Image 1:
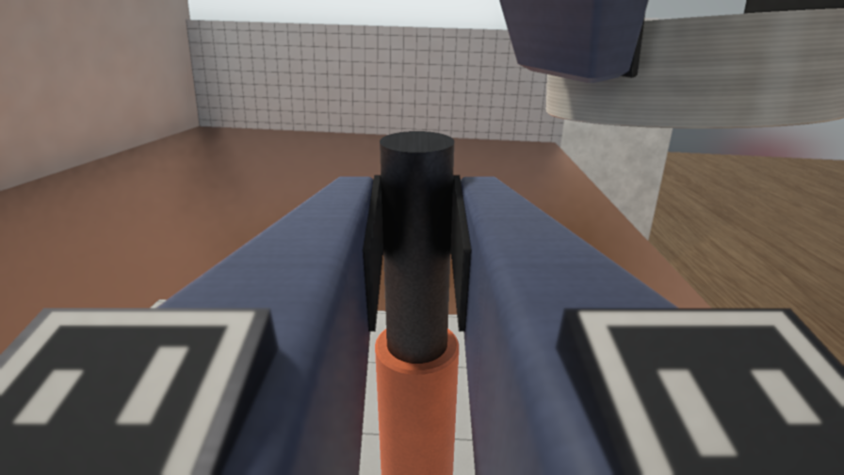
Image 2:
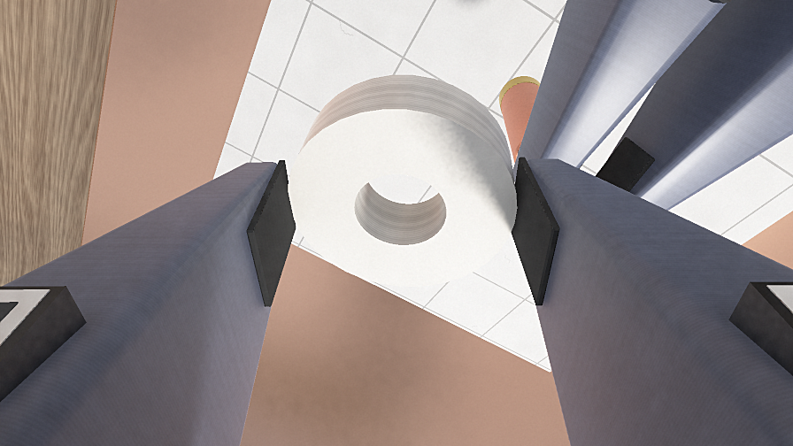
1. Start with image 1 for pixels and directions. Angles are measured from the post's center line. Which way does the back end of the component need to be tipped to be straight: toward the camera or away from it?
The back end needs to be tipped toward the camera.
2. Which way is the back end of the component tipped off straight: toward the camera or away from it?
The back end is tipped away from the camera.
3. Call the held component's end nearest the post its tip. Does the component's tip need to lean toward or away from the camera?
It needs to lean away from the camera.
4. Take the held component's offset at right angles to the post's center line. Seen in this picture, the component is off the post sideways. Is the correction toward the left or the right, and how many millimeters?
Toward the left, 45 mm
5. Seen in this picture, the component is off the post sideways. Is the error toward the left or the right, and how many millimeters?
Toward the right, 45 mm
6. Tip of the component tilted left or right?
Right
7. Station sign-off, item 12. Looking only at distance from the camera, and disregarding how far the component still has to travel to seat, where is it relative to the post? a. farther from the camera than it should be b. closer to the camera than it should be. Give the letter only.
a
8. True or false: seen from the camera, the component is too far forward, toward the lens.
False
